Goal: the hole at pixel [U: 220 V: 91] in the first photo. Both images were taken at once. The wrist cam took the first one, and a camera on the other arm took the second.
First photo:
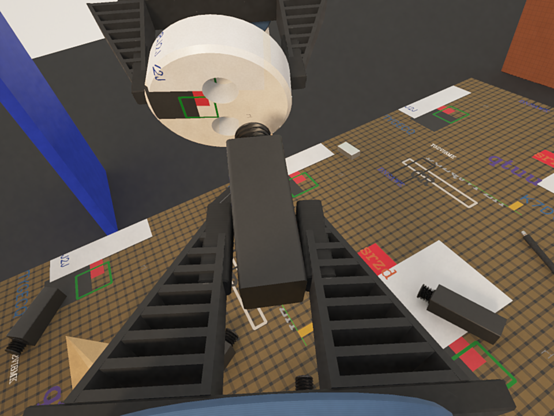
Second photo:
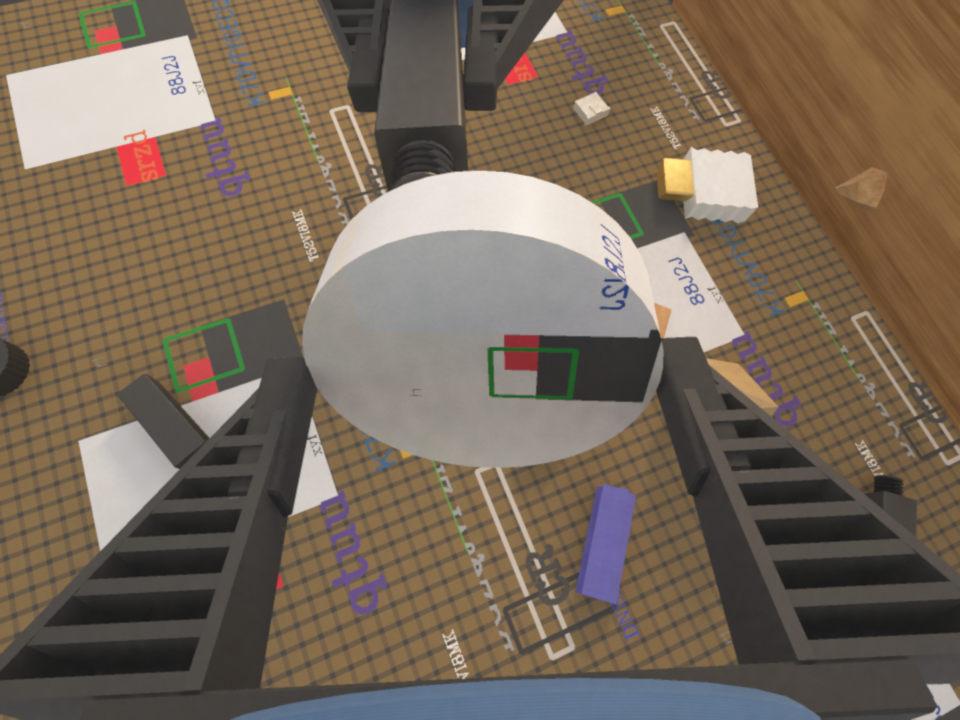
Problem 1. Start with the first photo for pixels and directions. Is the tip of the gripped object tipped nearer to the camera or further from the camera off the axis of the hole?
further
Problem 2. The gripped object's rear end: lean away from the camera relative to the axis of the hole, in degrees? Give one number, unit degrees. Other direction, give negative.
-12
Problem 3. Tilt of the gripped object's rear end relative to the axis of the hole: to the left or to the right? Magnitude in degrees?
4 deg right
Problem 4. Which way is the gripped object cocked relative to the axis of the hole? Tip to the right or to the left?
left
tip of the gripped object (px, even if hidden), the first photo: (252, 135)
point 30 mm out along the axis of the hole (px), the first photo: (218, 146)
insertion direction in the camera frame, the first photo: [-0.04, -0.92, 0.39]
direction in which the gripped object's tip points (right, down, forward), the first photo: [-0.13, -0.82, 0.56]
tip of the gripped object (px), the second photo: (423, 199)
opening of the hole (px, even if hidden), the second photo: (476, 268)
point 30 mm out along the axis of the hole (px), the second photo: (485, 189)
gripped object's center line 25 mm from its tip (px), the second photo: (425, 130)
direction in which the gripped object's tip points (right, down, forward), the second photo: [0.03, 0.87, -0.50]
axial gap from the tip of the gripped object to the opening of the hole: 25.0 mm
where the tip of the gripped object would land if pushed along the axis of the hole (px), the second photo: (407, 266)
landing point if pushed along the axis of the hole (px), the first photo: (251, 90)
